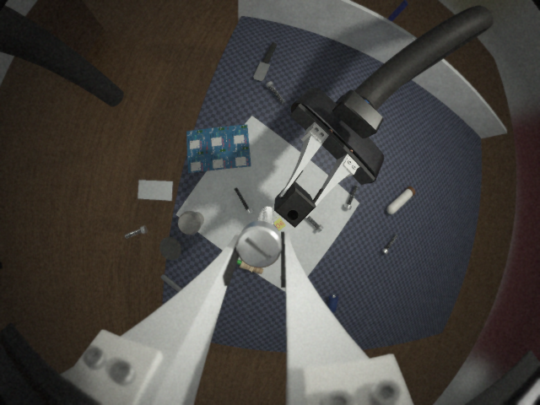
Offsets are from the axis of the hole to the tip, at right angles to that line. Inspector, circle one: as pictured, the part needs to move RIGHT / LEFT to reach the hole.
Right
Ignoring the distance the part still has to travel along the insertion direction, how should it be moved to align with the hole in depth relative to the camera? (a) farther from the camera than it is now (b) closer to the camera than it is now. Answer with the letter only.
a
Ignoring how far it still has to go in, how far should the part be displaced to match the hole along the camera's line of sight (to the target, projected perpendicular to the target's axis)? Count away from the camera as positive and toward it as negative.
+18.7 mm
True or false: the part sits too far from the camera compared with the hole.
False
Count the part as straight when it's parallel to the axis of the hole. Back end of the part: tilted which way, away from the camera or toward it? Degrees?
Toward the camera, 6°
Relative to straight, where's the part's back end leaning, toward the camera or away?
It's leaning toward the camera.
